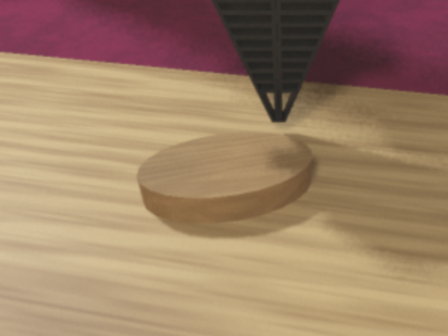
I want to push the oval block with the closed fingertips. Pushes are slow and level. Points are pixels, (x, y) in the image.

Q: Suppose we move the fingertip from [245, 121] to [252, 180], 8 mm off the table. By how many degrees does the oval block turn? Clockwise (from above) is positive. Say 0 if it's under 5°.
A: 26
